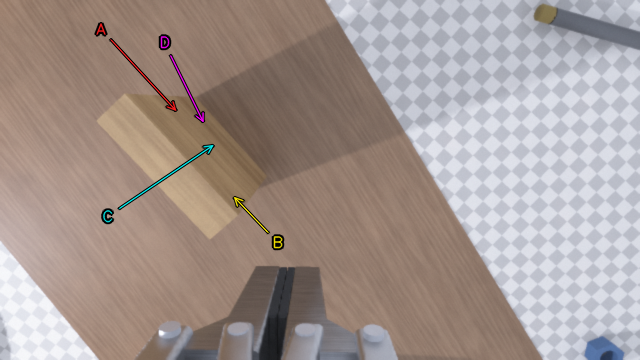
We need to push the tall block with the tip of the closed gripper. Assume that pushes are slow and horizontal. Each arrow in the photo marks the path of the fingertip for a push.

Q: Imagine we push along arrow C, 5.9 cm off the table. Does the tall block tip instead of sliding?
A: Yes
